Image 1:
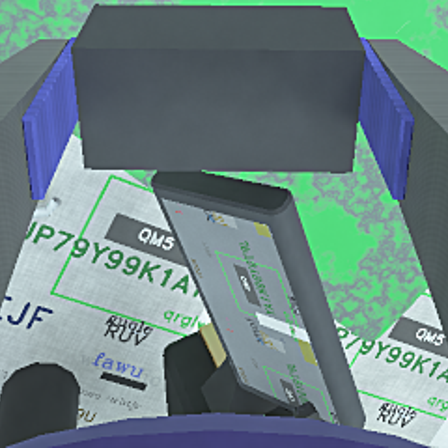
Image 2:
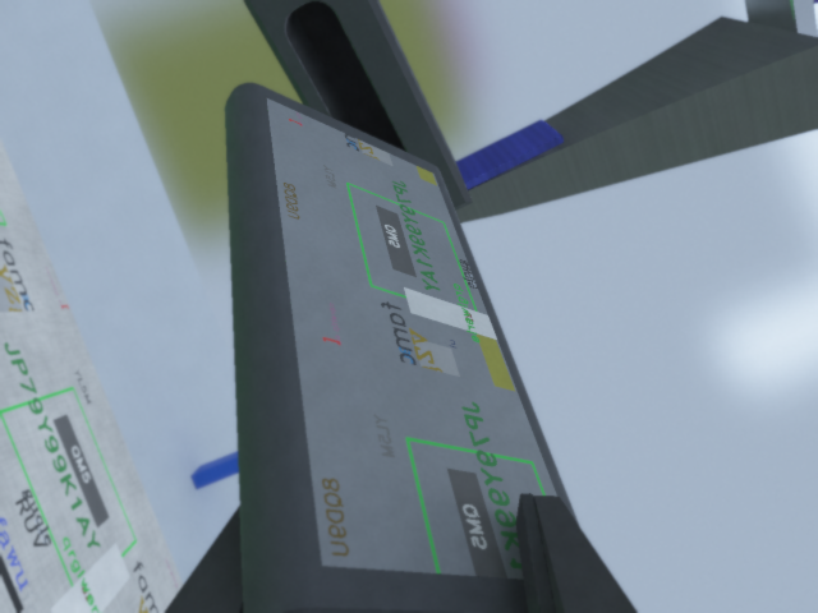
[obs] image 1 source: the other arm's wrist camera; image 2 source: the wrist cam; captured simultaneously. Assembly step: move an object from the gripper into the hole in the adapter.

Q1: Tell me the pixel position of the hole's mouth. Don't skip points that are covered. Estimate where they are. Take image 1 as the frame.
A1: x=215, y=139
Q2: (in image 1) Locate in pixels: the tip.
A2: x=215, y=185
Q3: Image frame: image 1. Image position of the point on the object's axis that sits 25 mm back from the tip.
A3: x=239, y=247
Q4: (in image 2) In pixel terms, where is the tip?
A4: x=340, y=144
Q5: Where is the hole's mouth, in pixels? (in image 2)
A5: x=357, y=111
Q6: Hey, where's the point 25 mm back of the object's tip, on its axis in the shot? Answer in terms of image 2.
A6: x=358, y=220
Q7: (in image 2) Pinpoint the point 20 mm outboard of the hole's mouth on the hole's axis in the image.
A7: x=359, y=137
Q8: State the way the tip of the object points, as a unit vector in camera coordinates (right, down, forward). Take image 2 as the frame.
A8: [-0.20, -0.72, 0.67]
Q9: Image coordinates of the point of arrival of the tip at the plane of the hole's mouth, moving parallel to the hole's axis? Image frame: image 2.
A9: x=340, y=118
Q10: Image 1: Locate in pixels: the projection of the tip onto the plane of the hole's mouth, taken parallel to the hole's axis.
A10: x=215, y=130
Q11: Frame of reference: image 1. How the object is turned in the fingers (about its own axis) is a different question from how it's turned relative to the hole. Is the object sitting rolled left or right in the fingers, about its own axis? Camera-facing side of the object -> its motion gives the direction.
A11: right
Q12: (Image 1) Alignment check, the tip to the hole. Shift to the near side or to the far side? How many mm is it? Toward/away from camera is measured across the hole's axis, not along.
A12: 4.2 mm to the near side
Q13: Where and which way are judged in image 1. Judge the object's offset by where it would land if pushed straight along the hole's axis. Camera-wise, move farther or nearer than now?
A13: Nearer
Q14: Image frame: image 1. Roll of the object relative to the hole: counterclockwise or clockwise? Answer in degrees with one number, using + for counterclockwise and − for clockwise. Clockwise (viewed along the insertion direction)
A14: 32
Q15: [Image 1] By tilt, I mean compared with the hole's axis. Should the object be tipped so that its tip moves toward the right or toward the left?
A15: Its tip should move toward the right.
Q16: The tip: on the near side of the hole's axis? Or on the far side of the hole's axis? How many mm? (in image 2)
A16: 1.6 mm to the far side
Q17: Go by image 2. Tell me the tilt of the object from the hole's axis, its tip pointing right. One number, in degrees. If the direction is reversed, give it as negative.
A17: -7
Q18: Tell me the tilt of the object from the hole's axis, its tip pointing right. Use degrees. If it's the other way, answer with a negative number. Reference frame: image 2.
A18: -7
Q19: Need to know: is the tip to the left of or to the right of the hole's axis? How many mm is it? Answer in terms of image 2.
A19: 3.9 mm left
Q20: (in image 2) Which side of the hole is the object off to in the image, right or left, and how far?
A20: Left, 3.9 mm
